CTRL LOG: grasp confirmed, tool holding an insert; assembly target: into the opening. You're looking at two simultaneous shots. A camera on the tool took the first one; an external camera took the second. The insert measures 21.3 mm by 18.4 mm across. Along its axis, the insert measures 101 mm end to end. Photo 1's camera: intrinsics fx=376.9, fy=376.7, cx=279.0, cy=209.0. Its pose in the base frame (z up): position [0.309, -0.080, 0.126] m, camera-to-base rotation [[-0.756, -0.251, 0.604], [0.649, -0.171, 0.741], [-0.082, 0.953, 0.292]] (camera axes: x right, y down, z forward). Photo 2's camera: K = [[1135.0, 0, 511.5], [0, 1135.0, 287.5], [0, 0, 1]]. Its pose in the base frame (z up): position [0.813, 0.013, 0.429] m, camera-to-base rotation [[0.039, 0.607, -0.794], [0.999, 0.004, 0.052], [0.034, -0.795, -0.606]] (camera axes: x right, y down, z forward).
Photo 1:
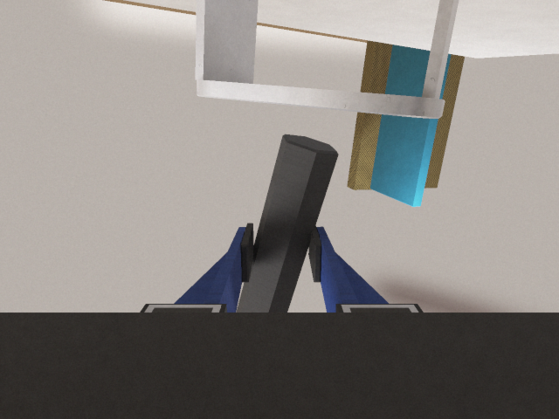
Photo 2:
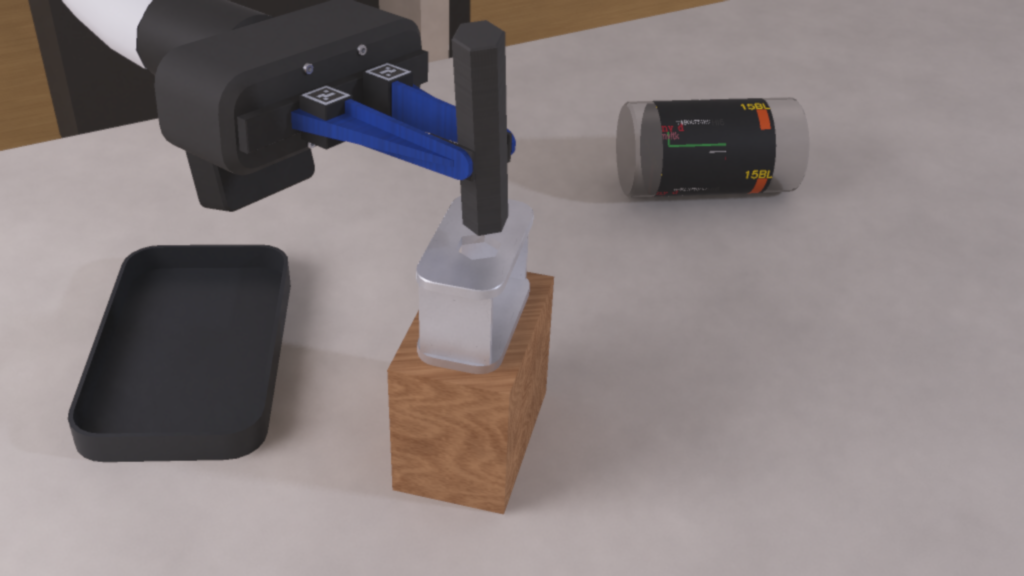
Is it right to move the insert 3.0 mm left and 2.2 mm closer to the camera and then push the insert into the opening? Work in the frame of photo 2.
Not yet. Tilt the insert's rear end 3 degrees right and 11 degrees farther from the camera, pivoting on its tip. Twist it 2 degrees counterclockwise, as seen from its rear end. Then make that move, and guide it straight in.
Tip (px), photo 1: (310, 142)
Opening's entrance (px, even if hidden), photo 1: (304, 104)
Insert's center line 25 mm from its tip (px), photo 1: (291, 207)
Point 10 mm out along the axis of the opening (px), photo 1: (301, 135)
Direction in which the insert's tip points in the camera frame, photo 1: [0.25, -0.90, -0.36]
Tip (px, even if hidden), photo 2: (485, 221)
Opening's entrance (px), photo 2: (478, 246)
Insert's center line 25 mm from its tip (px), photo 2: (484, 180)
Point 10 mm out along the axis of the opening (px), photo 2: (478, 228)
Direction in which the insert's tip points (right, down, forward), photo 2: [0.01, 0.67, 0.74]
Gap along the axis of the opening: 12.4 mm
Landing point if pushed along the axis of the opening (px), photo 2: (485, 243)
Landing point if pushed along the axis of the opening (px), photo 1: (314, 105)
